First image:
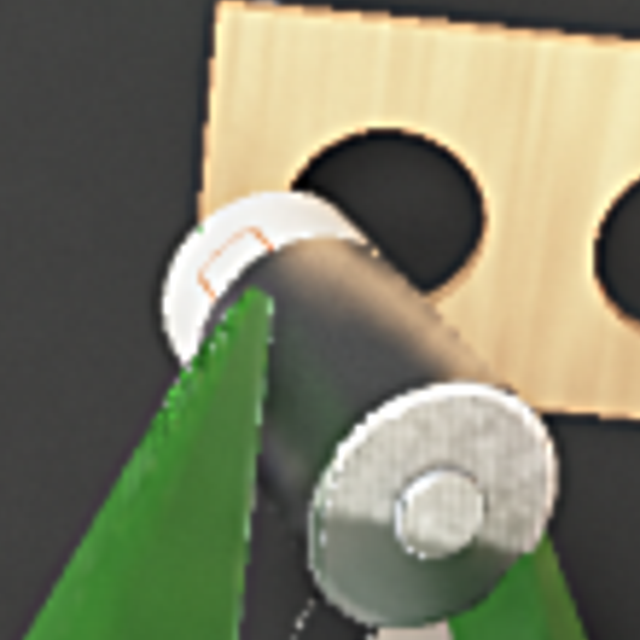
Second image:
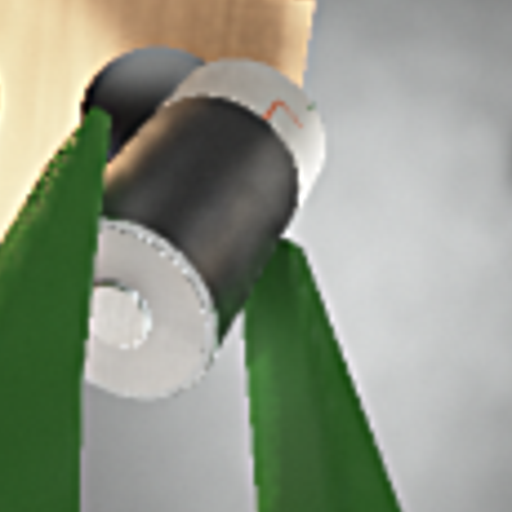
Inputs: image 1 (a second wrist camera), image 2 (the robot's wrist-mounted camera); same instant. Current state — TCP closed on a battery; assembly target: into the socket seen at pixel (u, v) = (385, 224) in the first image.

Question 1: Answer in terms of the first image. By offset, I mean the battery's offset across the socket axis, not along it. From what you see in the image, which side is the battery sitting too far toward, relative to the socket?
The left
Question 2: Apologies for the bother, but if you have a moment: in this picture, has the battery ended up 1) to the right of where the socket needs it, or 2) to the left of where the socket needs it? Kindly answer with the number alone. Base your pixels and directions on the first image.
2
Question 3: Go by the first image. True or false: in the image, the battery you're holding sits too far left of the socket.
True
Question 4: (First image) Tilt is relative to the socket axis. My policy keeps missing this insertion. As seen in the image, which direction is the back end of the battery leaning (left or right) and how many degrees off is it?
Right, 22 degrees
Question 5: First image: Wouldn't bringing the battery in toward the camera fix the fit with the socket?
Yes
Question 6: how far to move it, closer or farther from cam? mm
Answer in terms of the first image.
closer, 4 mm
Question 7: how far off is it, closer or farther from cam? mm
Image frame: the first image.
farther, 4 mm
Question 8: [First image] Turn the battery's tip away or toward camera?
toward
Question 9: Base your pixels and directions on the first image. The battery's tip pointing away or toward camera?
away
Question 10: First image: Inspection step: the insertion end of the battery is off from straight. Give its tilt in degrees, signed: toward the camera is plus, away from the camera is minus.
-2°
